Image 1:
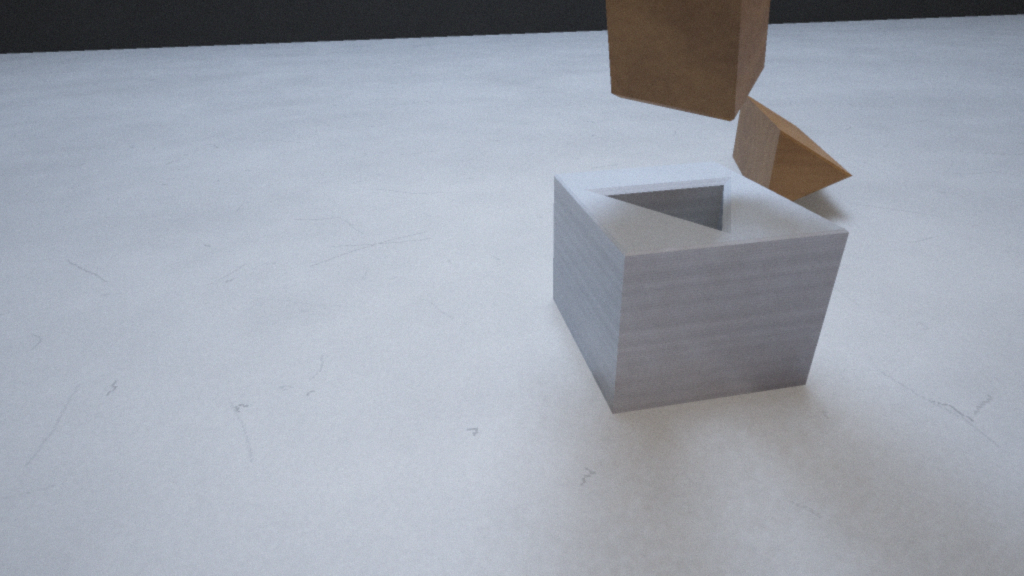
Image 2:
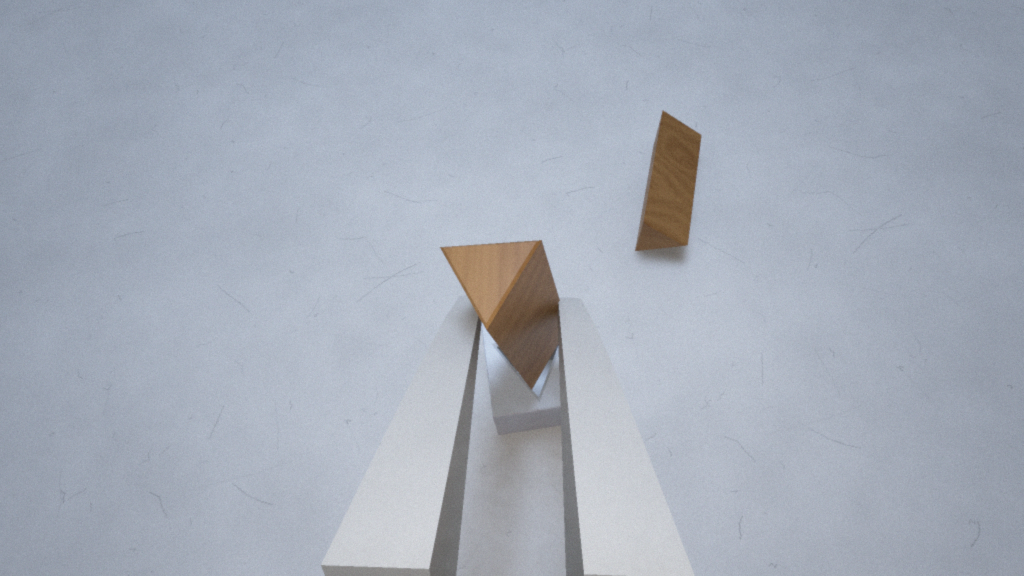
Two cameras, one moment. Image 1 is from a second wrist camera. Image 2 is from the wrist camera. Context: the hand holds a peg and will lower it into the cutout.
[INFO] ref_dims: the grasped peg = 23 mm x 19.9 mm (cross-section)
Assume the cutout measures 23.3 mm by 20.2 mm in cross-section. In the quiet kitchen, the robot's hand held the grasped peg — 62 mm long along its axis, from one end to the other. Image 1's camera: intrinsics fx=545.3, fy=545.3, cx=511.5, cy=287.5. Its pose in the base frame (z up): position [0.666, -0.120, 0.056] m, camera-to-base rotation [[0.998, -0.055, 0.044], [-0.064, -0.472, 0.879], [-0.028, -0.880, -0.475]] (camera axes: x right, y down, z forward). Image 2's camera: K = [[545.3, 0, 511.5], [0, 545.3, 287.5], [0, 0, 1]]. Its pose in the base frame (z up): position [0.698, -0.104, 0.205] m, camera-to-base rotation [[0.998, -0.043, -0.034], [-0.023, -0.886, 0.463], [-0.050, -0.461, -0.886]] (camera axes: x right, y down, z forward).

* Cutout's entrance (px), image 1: [679, 197]
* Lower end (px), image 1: [700, 96]
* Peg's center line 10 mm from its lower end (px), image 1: [702, 19]
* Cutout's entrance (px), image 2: [532, 358]
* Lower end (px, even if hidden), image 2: [532, 348]
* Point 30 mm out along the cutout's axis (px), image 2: [530, 323]
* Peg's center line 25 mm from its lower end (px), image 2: [518, 324]
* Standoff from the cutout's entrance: 15.9 mm
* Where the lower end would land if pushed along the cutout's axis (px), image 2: [533, 365]
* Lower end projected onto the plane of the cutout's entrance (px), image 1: [686, 202]
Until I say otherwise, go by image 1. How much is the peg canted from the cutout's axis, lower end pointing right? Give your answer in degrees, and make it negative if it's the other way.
+5.7
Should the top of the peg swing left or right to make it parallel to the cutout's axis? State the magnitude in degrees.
Right, 5.7°
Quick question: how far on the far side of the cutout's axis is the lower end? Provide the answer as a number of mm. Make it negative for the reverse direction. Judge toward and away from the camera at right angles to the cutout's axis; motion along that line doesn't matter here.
-2.3
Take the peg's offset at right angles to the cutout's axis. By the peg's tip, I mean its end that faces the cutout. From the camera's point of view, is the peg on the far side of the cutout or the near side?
The near side
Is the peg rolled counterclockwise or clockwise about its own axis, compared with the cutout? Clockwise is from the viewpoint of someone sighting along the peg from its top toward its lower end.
Clockwise
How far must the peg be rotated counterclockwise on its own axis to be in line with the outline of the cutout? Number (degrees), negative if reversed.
+9.9
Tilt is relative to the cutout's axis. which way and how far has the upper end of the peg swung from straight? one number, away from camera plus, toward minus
-7.5°
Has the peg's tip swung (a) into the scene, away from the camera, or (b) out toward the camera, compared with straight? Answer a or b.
a
